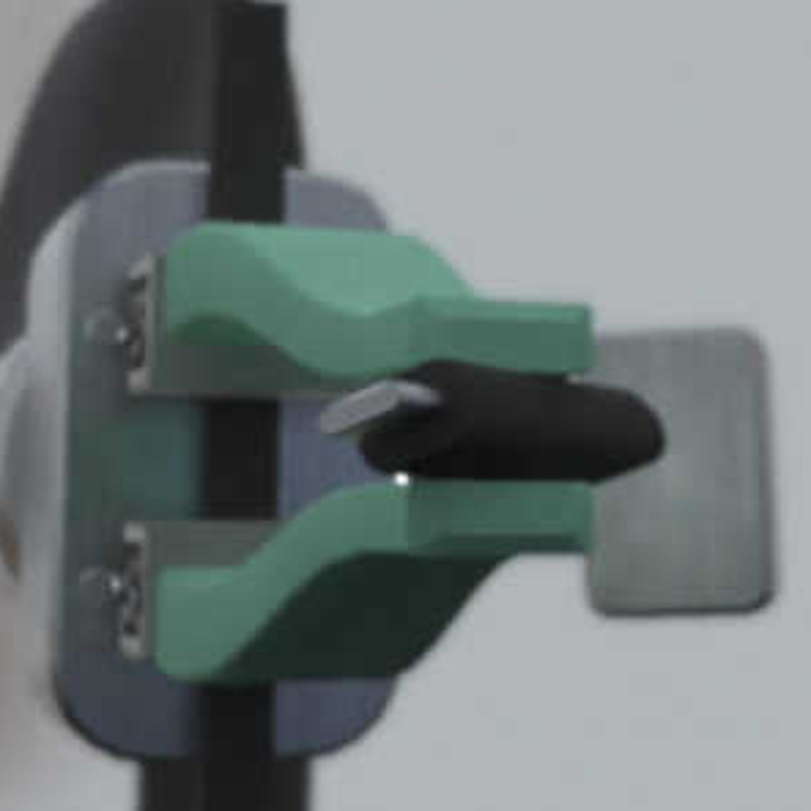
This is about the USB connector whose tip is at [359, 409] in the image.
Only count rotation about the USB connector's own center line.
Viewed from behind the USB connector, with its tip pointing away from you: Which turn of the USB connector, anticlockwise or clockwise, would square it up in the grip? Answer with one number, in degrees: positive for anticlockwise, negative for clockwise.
19
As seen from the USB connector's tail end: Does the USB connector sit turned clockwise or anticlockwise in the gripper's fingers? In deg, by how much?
clockwise, 19°
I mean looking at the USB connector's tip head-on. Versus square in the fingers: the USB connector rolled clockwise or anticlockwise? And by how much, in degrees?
anticlockwise, 19°
